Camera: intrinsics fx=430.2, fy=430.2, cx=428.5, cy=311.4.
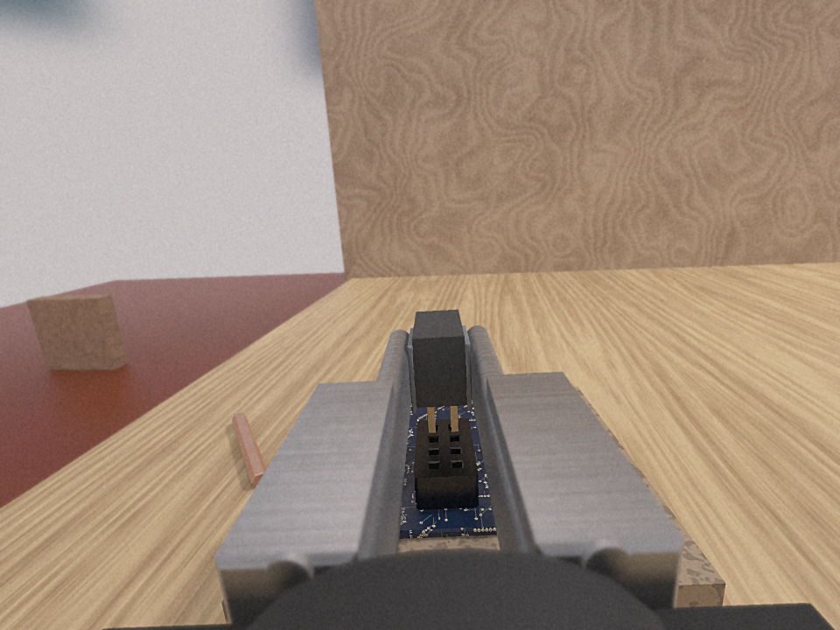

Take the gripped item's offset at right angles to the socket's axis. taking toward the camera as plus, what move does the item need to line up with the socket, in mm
+7.7 mm
